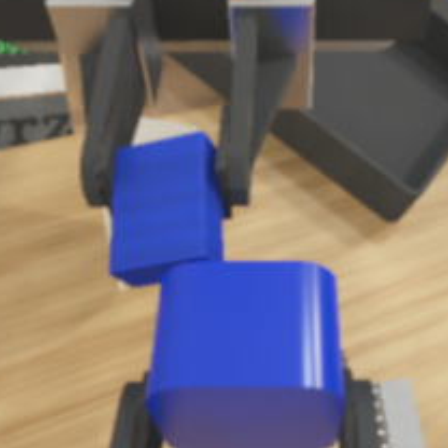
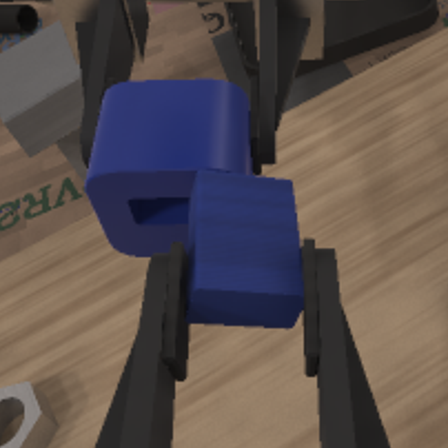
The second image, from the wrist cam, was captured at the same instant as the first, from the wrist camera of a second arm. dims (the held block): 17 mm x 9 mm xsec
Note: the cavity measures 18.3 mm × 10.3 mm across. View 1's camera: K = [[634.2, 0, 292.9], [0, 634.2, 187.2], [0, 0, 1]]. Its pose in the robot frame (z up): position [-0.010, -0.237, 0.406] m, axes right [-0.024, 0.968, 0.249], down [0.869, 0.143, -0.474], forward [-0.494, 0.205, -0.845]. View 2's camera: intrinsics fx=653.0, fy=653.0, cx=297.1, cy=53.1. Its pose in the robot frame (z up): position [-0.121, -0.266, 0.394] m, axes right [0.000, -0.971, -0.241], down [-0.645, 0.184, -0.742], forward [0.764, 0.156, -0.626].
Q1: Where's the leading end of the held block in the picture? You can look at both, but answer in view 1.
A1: [167, 273]

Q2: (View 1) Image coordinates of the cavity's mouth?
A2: [242, 302]

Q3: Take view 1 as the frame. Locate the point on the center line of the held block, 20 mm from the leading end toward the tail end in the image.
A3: [168, 165]

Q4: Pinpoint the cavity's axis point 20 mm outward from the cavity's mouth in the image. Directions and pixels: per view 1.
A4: [246, 208]

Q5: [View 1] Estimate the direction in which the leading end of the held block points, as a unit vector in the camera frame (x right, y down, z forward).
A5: [0.08, 0.89, -0.44]

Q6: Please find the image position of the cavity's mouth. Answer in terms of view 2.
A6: [180, 211]

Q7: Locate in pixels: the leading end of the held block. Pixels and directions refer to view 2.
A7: [241, 191]

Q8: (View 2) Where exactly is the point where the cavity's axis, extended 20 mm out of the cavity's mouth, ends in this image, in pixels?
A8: [170, 319]

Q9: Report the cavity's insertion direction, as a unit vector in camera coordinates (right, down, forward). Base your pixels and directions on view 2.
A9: [-0.03, -0.74, 0.67]

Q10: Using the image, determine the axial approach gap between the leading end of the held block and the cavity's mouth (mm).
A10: 1.2 mm

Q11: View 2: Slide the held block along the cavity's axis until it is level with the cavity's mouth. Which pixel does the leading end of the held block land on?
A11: [241, 186]

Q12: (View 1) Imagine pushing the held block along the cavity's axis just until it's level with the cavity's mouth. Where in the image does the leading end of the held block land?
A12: [166, 279]

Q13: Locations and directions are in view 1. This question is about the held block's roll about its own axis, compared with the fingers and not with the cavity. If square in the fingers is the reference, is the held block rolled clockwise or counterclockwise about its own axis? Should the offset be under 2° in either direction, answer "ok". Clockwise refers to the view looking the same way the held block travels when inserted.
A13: clockwise

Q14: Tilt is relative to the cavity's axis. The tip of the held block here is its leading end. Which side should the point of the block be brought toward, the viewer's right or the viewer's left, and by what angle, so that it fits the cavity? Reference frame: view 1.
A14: The viewer's left, 5.5°

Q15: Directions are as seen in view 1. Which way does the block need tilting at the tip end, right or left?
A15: Left

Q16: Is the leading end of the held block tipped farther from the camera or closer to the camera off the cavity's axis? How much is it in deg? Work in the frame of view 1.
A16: farther, 10.3°

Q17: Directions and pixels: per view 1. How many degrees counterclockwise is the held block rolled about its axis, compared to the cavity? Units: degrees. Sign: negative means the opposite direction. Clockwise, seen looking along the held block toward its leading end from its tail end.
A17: -16.0

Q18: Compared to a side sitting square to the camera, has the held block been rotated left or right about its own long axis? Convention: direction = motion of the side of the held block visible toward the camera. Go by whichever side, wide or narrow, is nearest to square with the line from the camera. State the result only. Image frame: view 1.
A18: left

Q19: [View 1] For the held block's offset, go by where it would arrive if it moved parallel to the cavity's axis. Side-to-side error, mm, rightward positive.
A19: -12.9 mm

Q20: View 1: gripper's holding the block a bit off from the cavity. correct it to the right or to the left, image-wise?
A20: to the right

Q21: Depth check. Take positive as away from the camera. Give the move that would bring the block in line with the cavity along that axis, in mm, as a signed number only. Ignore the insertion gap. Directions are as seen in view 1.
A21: +6.7

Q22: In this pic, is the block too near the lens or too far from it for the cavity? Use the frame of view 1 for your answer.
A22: Too near
